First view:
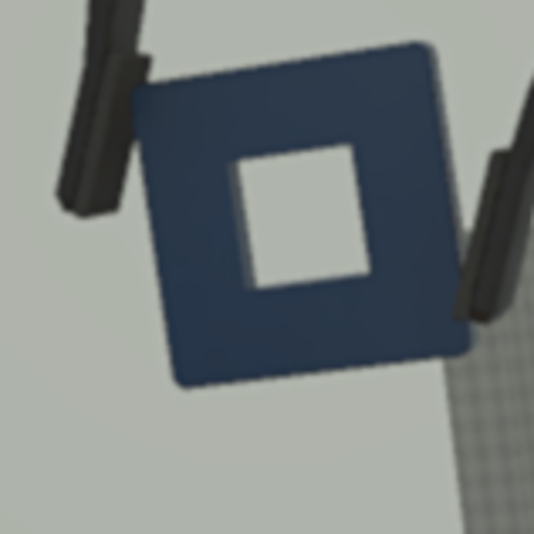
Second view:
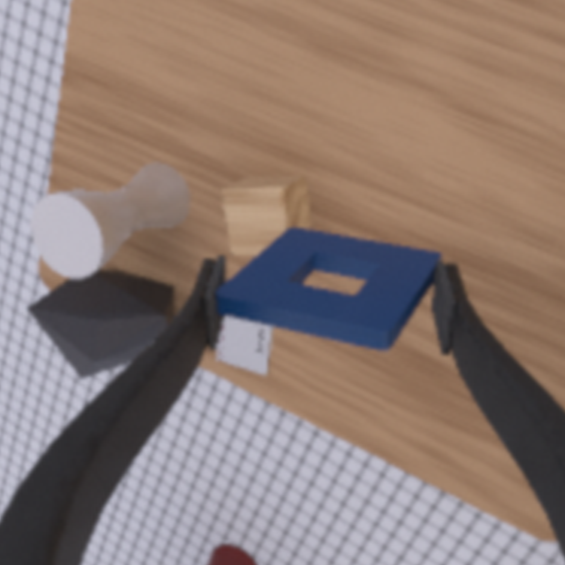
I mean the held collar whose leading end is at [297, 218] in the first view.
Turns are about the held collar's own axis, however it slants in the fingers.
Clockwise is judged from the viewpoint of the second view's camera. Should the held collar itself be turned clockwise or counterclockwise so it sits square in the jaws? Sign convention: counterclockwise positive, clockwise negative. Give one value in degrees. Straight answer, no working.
21.8

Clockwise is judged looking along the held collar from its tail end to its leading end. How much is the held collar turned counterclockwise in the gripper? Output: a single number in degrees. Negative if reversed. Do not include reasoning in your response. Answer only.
-21.8

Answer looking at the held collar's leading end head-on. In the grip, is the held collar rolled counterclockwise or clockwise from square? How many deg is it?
21.8° counterclockwise

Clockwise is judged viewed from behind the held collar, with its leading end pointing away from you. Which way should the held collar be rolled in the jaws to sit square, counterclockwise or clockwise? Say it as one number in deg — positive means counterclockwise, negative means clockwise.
21.8
